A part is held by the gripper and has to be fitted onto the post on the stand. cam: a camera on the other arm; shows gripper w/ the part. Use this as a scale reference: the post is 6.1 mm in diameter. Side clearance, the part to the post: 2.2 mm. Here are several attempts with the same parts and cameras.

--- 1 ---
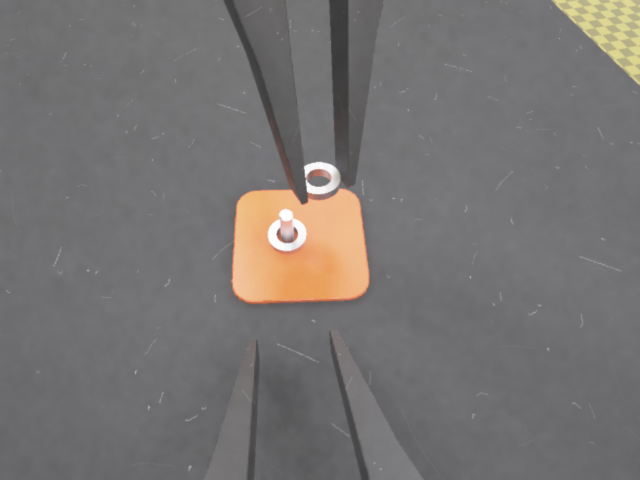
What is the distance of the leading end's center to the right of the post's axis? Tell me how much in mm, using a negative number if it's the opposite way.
14

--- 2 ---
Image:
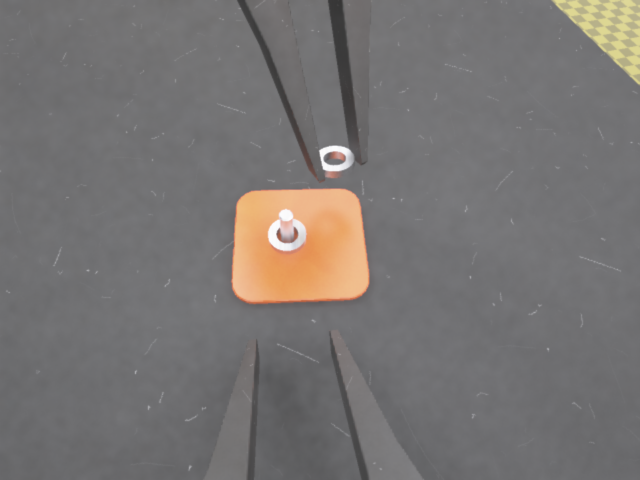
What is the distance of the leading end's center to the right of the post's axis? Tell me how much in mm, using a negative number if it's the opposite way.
21

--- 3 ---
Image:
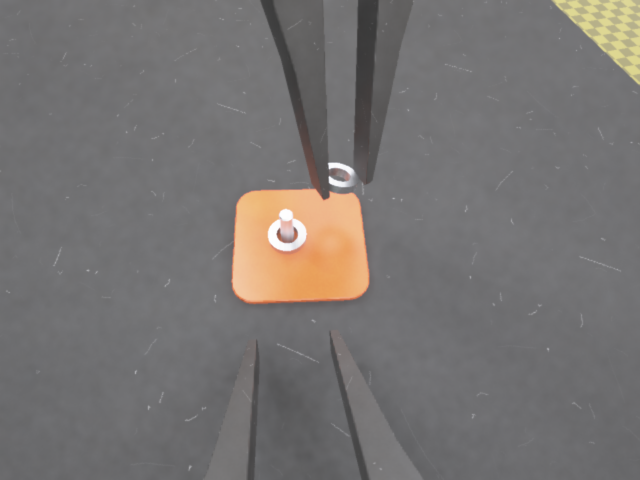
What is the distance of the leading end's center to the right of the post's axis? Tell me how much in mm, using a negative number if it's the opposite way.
22

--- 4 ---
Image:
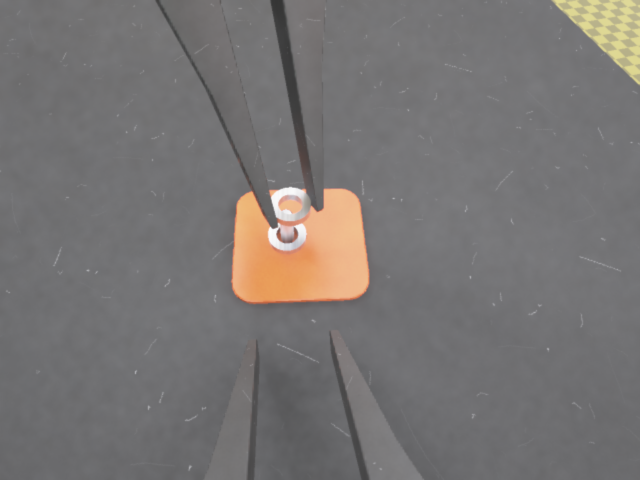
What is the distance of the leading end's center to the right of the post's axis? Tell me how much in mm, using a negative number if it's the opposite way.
2

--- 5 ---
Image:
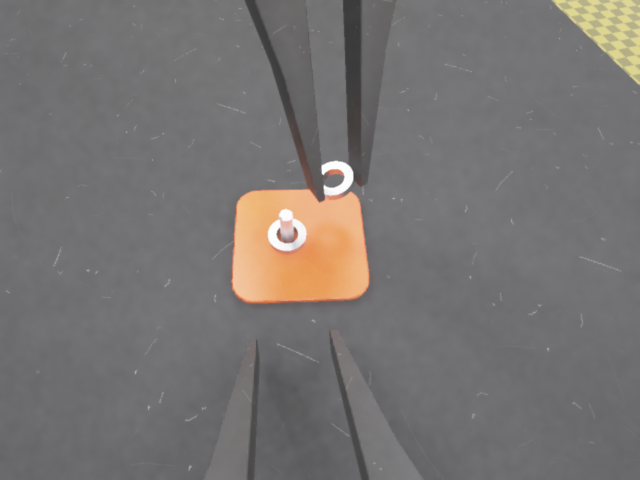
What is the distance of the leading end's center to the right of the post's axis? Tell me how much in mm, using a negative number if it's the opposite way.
21

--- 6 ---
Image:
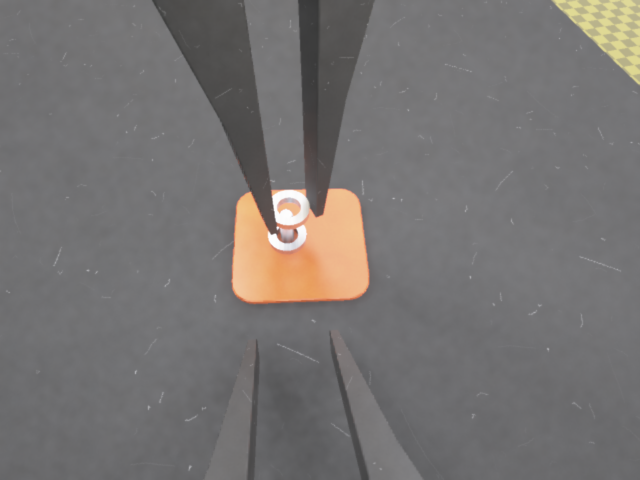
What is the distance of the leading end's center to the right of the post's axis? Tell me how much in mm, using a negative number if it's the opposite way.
1

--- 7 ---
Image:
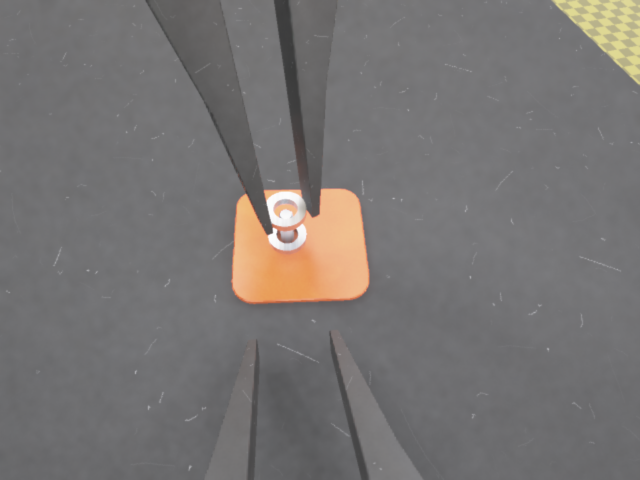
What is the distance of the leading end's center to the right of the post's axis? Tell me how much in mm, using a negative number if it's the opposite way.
0

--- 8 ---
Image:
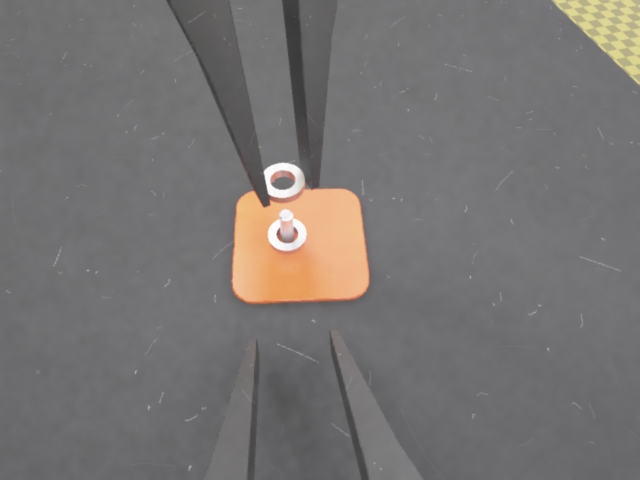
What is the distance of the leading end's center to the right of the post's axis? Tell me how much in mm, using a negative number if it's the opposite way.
0
